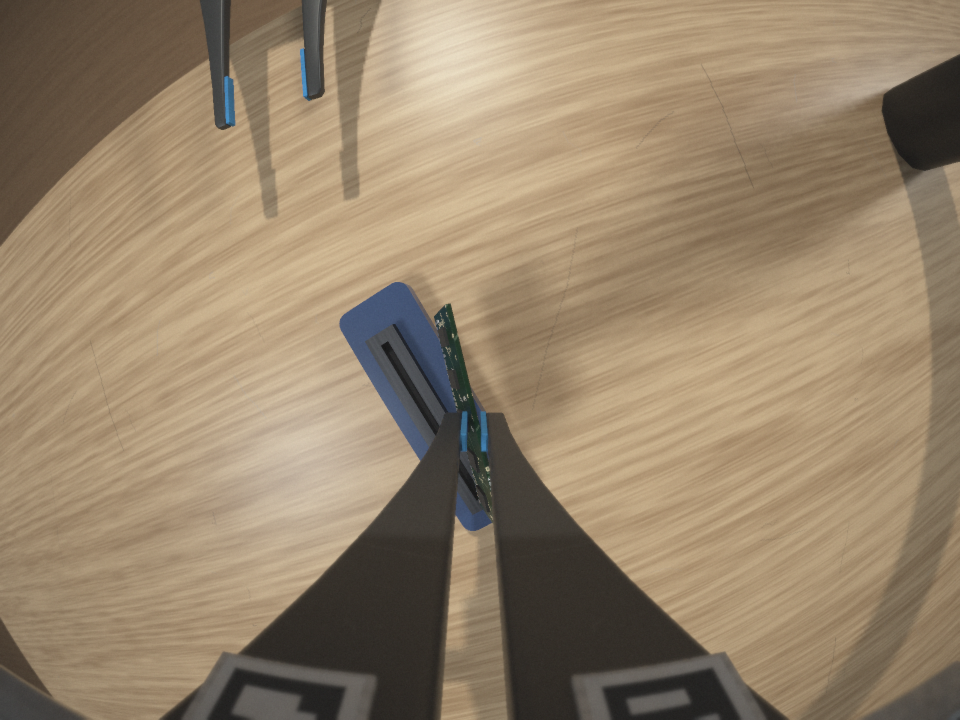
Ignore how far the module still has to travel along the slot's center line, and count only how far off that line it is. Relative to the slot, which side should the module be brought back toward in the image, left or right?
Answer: Left

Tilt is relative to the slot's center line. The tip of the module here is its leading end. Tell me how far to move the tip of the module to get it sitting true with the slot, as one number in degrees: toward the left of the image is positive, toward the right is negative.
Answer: -13°

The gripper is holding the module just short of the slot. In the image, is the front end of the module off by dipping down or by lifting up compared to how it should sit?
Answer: down

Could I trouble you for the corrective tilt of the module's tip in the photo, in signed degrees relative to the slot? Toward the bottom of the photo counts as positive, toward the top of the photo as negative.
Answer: -6°

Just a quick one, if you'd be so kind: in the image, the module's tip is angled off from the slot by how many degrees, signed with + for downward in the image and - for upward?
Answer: +6°

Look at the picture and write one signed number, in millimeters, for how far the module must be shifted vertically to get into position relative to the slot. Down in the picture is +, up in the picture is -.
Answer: +7.5 mm

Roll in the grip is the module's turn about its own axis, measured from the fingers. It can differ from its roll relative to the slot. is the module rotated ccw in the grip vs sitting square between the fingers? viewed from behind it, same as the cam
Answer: yes

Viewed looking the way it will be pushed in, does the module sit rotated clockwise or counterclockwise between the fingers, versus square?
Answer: counterclockwise

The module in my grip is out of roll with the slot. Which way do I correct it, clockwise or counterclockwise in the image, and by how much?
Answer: Counterclockwise, by 17°.

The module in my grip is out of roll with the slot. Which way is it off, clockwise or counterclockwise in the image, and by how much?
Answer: Clockwise, by 17°.
